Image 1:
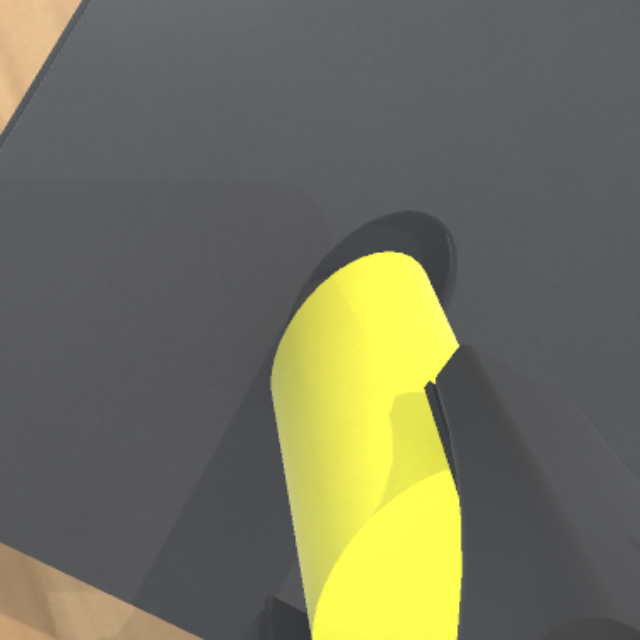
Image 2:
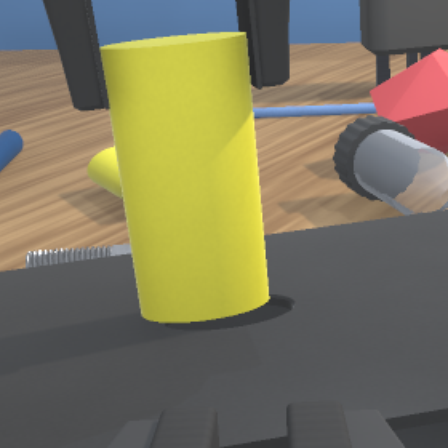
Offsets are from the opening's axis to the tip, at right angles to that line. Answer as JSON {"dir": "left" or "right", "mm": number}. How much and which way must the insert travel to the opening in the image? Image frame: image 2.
{"dir": "right", "mm": 3.8}
